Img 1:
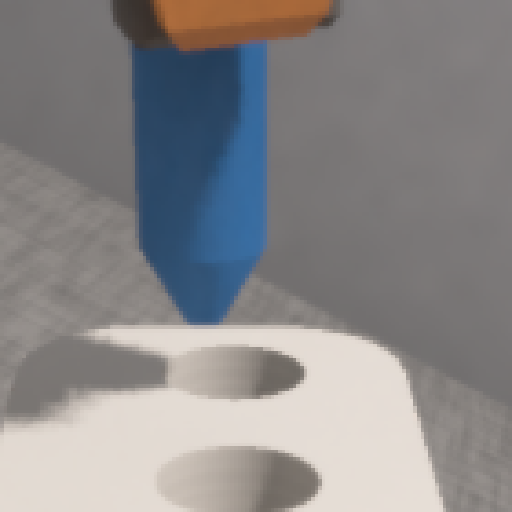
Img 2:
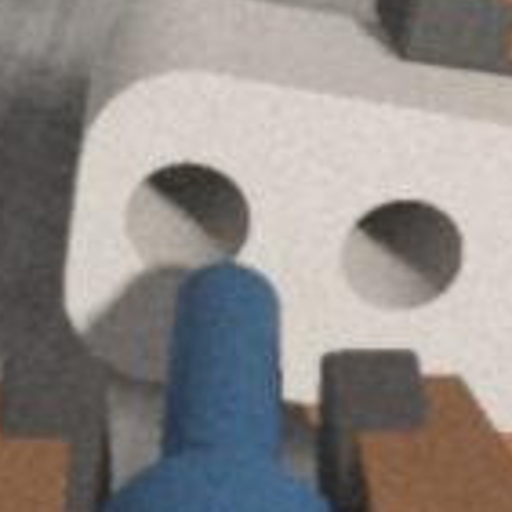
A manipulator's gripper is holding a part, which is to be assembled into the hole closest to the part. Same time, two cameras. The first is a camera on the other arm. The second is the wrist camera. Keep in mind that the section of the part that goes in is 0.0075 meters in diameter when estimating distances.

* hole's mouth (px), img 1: (233, 371)
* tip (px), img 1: (203, 322)
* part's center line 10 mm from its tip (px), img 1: (200, 144)
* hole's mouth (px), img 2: (188, 221)
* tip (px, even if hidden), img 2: (228, 279)
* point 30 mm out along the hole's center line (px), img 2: (187, 455)
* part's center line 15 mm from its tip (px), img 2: (224, 391)
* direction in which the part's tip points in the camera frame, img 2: [0.00, -0.62, 0.78]
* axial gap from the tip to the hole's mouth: 4 mm
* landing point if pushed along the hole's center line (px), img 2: (227, 251)
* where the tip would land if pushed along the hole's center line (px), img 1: (204, 391)
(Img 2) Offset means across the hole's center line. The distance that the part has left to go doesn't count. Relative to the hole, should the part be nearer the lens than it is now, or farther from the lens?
Nearer
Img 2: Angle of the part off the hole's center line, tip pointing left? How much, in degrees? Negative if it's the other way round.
-2.3
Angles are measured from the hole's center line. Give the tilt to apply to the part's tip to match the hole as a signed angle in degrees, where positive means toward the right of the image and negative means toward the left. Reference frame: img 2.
-2.3°
